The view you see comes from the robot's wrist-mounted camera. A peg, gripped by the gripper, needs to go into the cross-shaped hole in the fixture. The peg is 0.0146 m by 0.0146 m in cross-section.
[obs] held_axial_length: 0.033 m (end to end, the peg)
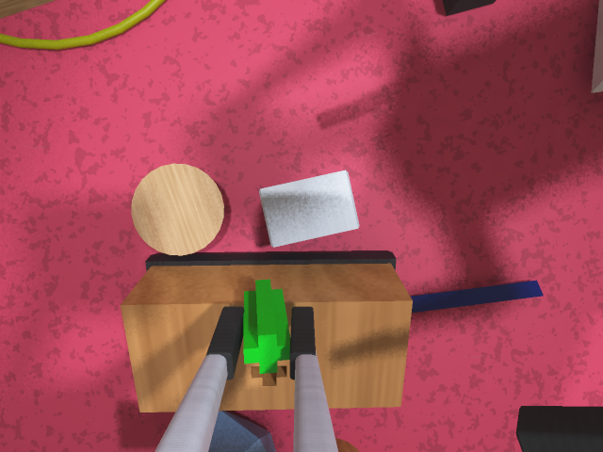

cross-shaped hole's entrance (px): (269, 371)
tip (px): (263, 296)
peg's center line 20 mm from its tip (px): (265, 328)
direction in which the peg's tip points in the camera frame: [-0.13, -0.37, 0.92]
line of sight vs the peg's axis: 32°
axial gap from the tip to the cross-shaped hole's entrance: 0.10 cm
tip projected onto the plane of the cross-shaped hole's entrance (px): (263, 294)
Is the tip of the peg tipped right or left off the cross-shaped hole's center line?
left
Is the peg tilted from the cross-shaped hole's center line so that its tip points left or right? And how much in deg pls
6° left
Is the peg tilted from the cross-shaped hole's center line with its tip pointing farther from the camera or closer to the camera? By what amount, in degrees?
2° closer
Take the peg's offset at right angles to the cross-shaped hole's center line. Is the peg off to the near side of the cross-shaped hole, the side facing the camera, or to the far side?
near
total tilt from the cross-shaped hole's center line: 7°
